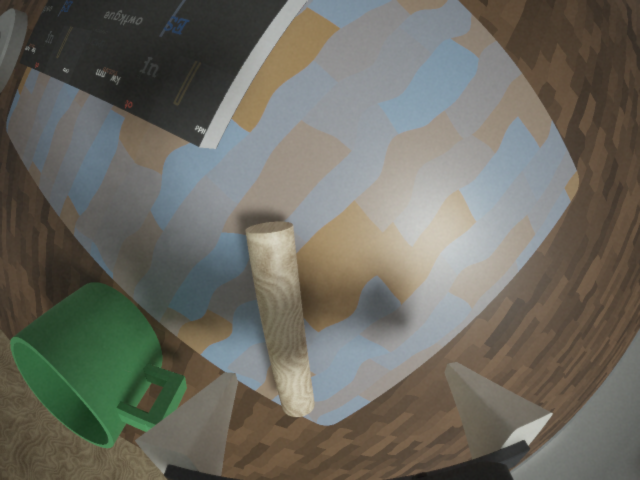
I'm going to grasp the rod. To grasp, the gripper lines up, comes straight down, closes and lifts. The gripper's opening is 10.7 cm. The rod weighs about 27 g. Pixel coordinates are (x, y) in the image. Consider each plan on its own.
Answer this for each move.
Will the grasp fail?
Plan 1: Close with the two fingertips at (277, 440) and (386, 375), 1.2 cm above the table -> Yes
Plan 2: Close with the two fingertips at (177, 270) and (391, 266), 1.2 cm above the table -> No
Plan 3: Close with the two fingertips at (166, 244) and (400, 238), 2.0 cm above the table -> Yes
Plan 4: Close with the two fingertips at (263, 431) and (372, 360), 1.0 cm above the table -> Yes
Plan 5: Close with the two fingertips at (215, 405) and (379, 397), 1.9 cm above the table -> Yes
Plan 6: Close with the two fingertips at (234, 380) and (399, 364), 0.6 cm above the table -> No
